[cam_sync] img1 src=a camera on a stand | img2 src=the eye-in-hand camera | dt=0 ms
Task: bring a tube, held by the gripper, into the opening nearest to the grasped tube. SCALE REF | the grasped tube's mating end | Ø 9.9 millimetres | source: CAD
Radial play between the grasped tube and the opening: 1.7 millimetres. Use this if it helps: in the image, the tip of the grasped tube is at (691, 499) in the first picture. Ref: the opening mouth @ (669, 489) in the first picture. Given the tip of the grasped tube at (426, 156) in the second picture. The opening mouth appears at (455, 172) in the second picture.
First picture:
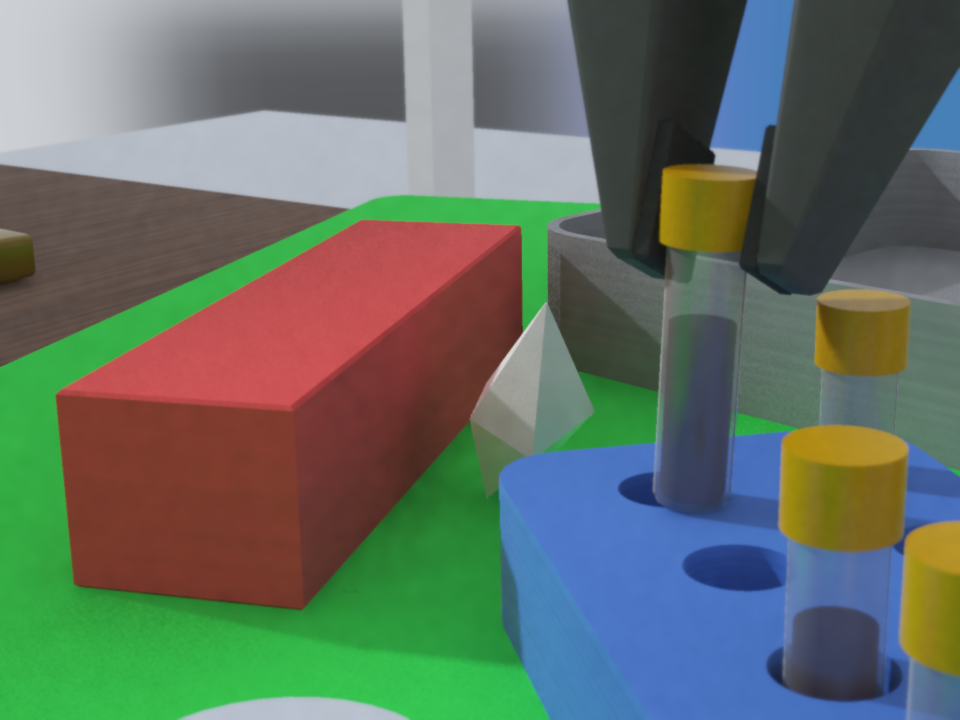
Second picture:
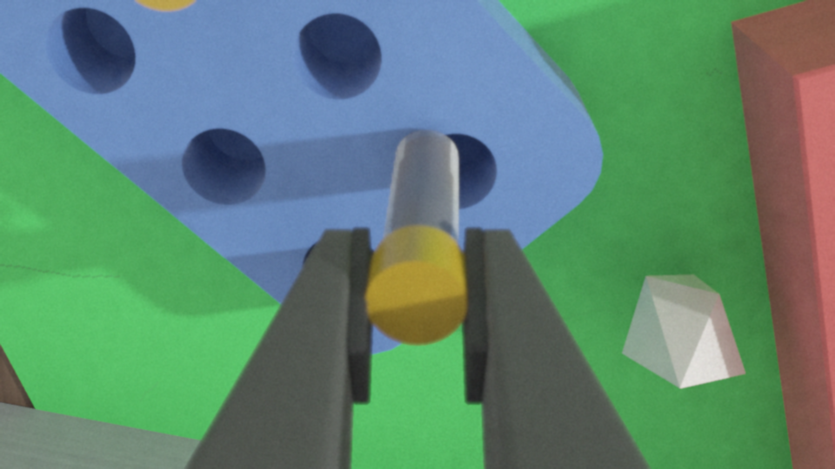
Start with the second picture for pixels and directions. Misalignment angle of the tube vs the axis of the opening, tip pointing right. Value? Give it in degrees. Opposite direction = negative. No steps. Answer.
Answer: +2.1
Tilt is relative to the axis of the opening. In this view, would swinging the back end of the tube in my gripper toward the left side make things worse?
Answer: Yes
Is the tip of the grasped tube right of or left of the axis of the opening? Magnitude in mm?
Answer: Left, 4.4 mm
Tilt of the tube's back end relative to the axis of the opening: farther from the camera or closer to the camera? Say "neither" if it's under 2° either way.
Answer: neither
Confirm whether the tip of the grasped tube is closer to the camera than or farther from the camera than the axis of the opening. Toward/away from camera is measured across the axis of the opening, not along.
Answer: Closer
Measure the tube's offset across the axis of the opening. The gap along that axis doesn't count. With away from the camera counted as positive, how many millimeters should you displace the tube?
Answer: 3.2 mm
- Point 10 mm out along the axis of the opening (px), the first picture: (670, 416)
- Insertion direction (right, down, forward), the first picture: [0.02, 0.96, 0.28]
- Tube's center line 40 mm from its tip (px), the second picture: (416, 293)
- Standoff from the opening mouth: 0.3 mm
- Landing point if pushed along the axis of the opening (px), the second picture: (426, 155)
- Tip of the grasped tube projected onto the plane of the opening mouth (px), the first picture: (691, 502)
